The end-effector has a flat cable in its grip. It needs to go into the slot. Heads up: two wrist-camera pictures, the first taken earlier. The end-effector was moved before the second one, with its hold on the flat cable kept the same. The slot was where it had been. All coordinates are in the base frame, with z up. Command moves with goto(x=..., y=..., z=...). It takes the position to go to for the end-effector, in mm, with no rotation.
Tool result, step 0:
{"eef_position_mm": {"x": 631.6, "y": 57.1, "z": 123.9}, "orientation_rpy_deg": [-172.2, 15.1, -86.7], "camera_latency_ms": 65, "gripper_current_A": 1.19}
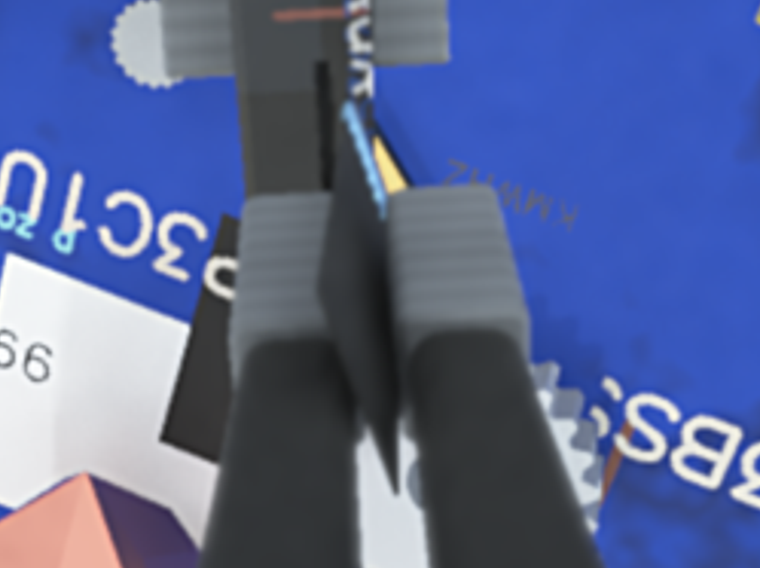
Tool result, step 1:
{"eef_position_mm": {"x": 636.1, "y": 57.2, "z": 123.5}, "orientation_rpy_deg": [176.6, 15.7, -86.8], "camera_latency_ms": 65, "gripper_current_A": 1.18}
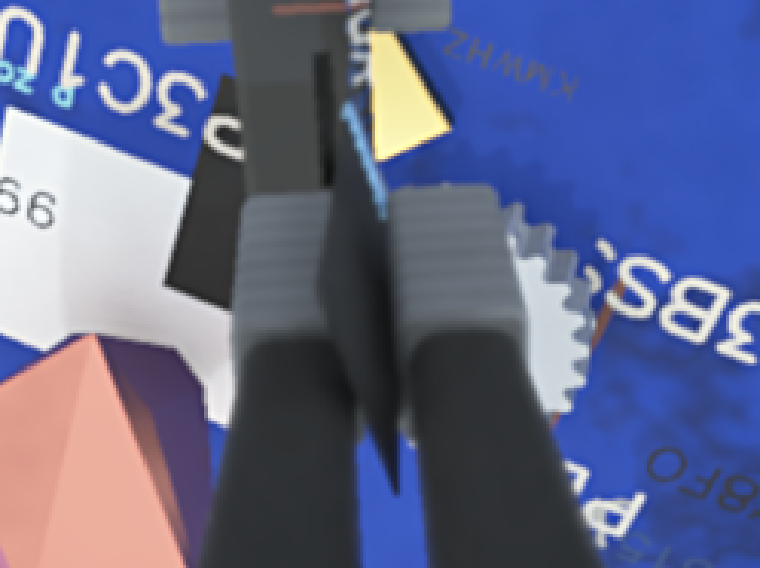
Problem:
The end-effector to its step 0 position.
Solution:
goto(x=631.6, y=57.1, z=123.9)
